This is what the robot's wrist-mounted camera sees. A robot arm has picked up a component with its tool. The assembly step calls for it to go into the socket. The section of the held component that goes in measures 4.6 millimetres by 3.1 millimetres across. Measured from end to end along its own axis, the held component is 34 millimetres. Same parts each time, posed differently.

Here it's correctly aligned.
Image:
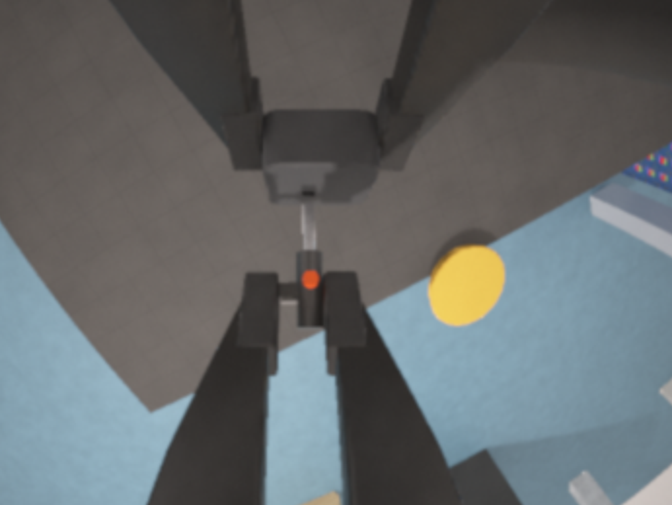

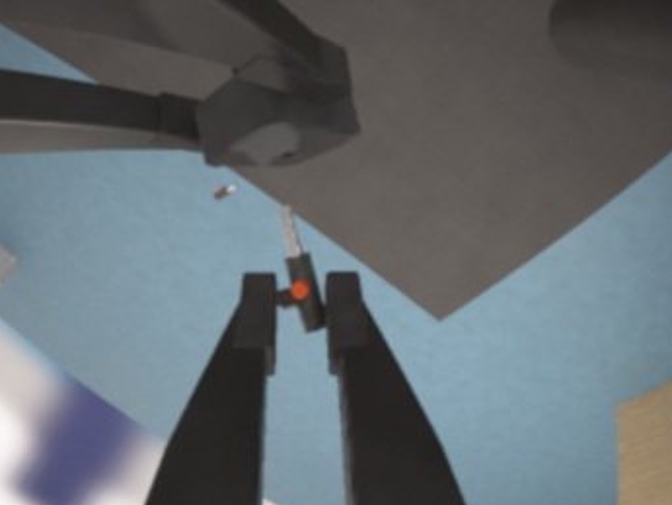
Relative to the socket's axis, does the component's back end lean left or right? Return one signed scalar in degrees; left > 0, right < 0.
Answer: -4
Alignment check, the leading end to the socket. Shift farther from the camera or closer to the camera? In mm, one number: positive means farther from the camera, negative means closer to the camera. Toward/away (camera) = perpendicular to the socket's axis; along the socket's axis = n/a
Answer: -5.0
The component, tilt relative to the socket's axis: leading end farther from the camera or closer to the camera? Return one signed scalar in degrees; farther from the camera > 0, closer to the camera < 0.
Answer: -4
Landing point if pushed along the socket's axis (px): (274, 161)

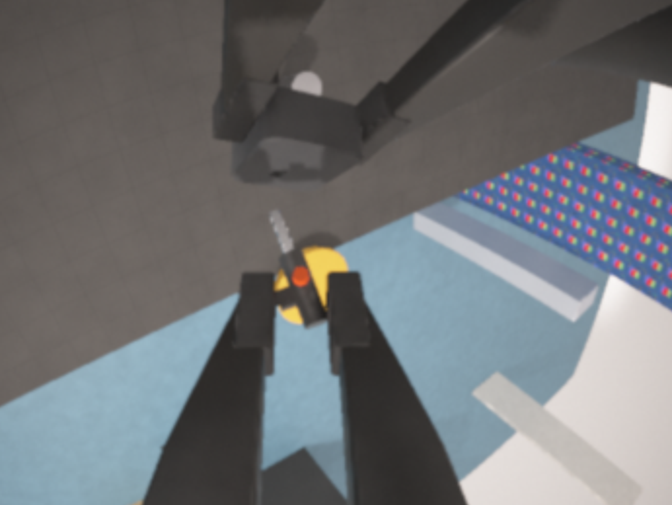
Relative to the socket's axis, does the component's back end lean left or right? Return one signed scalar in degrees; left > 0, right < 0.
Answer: -20
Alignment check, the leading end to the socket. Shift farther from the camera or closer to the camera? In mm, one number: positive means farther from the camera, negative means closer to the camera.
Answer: -1.6
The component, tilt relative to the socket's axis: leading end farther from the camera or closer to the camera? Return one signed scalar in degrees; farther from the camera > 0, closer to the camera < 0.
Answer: 7
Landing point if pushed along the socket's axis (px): (274, 175)

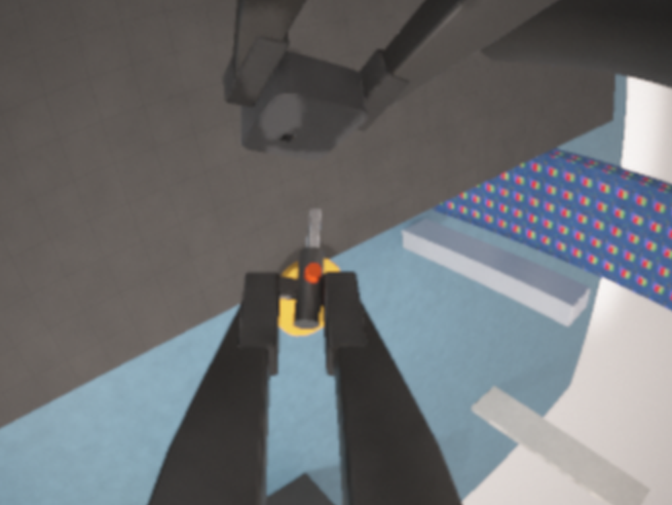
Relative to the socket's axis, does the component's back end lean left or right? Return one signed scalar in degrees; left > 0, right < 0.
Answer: 8
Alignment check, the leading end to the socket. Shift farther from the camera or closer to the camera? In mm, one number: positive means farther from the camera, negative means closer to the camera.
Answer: -3.9
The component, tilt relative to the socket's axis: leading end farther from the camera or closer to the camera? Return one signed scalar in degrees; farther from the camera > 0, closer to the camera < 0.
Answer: 9
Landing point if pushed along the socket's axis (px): (309, 142)

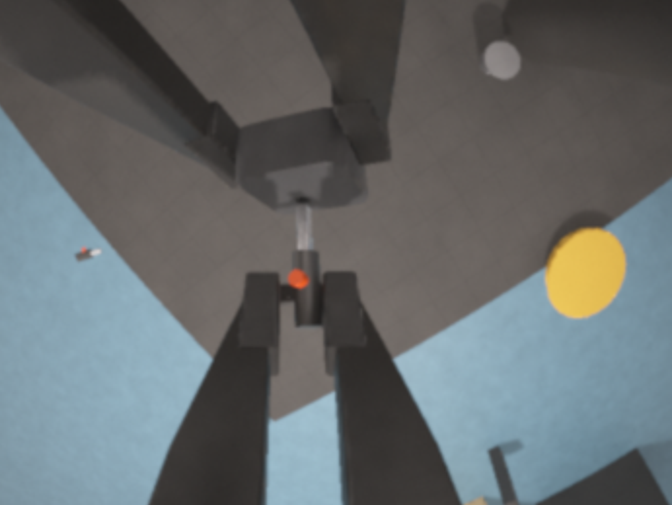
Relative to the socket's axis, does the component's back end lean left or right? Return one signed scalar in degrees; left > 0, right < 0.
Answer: 0
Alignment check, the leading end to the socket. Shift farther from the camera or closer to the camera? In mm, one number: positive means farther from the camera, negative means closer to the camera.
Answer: 0.0
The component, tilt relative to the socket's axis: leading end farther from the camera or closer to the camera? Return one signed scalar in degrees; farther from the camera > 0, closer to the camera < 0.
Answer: 1
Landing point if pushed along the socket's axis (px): (302, 200)

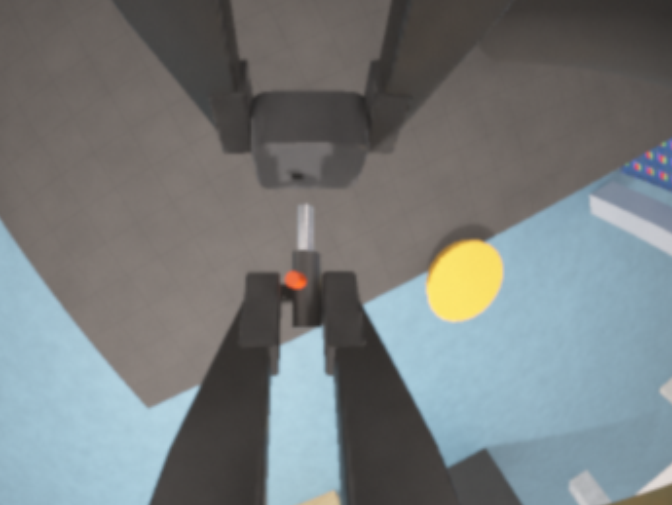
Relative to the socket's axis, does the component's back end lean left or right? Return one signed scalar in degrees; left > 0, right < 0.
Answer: 0
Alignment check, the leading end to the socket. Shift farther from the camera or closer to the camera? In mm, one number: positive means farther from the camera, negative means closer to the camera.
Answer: -1.0
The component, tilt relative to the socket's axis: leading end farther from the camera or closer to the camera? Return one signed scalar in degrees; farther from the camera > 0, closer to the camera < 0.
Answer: 0
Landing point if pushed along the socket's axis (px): (305, 178)

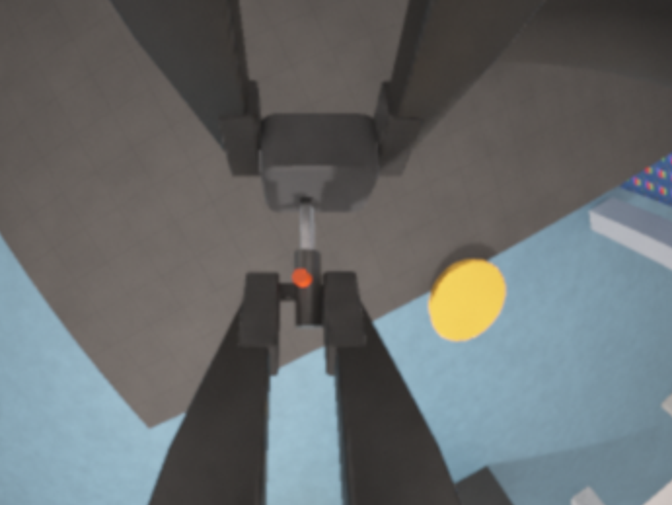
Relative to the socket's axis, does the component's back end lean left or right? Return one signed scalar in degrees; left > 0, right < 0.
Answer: 0
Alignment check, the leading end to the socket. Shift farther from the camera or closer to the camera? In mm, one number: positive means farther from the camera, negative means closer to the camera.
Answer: -2.1
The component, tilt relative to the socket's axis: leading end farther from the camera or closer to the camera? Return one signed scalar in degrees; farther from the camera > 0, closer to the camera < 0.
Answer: 1
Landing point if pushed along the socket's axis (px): (306, 202)

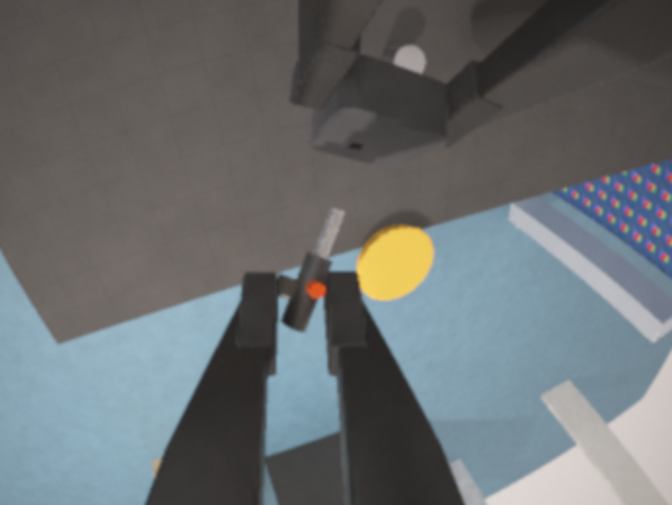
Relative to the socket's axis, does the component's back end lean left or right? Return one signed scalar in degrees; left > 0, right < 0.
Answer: 13
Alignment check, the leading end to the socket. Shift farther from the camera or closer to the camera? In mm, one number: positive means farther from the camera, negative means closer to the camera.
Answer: -2.7
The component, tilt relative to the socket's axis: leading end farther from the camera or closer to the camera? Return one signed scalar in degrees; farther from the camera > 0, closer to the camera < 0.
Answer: -7
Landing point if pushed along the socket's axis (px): (345, 148)
